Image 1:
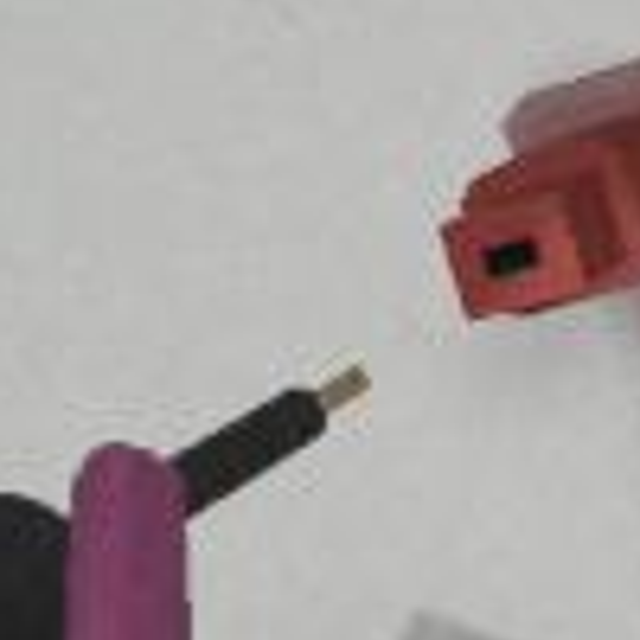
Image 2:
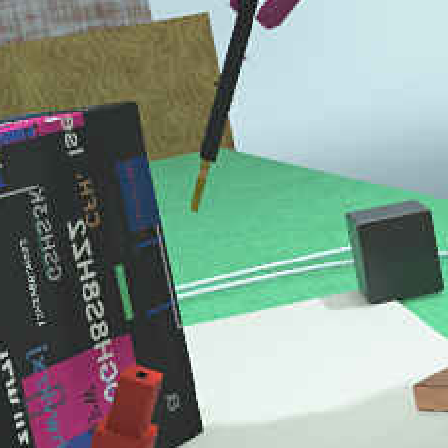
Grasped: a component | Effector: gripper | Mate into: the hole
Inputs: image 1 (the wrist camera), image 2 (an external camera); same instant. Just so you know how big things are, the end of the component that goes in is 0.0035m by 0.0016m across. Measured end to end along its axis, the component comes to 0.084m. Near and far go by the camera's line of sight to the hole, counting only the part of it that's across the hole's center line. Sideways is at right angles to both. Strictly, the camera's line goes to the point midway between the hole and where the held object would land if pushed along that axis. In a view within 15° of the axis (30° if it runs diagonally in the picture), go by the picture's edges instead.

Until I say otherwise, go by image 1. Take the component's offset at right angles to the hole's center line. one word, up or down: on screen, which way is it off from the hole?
down
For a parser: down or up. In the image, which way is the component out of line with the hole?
down
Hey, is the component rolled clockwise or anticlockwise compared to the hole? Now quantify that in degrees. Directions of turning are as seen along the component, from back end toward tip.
Unclear from this view: somewhere between 3° clockwise and 29° anticlockwise. A closer look or another angle would help.
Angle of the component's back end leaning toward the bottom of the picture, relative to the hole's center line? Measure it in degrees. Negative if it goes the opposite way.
0
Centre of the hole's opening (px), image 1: x=511, y=257
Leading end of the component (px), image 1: x=342, y=388
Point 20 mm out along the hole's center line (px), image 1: x=425, y=308
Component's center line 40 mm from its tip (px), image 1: x=51, y=564
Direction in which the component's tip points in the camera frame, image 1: [0.42, -0.02, 0.91]
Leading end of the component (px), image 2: x=193, y=210
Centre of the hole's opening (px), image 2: x=141, y=374
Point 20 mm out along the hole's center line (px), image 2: x=165, y=286
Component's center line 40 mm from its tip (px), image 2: x=244, y=20
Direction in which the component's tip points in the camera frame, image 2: [-0.29, 0.93, 0.23]
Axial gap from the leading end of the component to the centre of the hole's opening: 37.3 mm
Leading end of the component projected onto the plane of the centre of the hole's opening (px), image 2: x=149, y=377
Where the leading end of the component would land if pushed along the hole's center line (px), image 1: x=518, y=279
